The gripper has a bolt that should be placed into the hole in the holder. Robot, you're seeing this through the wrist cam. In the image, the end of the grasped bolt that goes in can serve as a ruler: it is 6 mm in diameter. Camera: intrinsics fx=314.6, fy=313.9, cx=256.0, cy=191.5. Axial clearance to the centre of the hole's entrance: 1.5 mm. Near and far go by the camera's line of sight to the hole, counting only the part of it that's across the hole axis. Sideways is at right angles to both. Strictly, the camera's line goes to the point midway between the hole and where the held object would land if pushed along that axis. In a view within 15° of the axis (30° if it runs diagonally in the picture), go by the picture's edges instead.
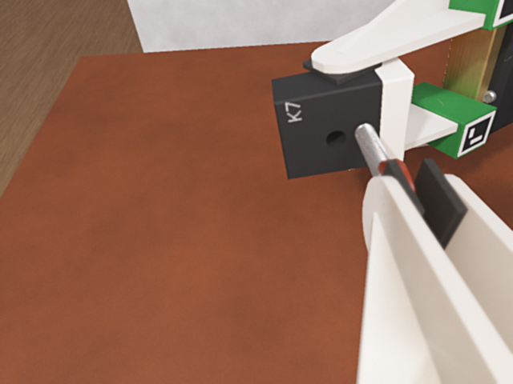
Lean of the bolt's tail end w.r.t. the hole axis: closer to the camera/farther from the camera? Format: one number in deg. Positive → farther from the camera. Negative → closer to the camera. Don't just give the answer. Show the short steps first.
If it were straight, the bolt would be seen about 36° from end-on
It's seen about 36° from end-on
Its tail end leans 36 - 36 = 0°
=> 0
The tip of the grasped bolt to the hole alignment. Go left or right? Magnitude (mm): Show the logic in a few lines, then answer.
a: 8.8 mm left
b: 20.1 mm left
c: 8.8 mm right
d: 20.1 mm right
Tip at (364, 131), hole at (336, 139)
Gap along the axis ≈ 1.5 mm
Pushed straight in, it lands at (363, 129)
Its miss has a component of 28.8 px right
Scale that way ≈ 3.29 px/mm
Offset = 28.8 / 3.29 = 8.8 mm
=> a
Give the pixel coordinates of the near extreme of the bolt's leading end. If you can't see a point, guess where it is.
(361, 124)
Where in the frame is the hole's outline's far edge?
(339, 146)
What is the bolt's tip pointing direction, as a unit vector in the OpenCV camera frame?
[0.00, -0.67, 0.74]
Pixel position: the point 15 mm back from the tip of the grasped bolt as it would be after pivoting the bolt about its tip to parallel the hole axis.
(378, 160)
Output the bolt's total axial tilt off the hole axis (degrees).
0 deg
